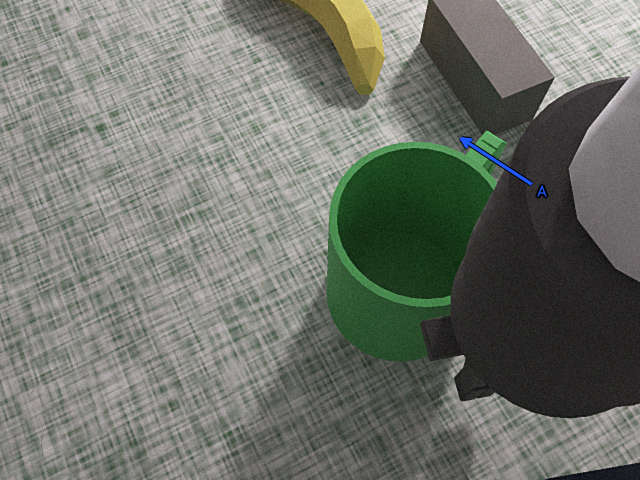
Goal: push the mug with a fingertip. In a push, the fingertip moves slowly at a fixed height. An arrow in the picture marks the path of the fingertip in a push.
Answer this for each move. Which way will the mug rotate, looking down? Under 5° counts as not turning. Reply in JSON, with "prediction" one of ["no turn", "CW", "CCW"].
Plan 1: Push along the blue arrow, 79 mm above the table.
{"prediction": "CCW"}
